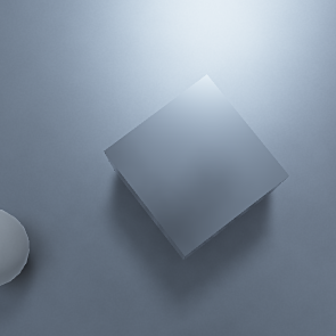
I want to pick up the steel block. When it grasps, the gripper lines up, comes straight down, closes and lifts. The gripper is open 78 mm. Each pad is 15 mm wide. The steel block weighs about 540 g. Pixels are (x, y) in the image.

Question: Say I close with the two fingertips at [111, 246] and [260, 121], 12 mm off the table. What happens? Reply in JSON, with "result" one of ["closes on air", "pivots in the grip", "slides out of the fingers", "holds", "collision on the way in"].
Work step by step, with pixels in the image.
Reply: Way in: clear.
The fingers overlap it by 18 mm from their tips.
Width at the pads: 47 mm
Once gripped, the pads press on it head-on.
Weight: about 540 g
Center of mass: [194, 173], 1 mm horizontally from the middle of where it's gripped
The pads can hold that.
Answer: {"result": "holds"}
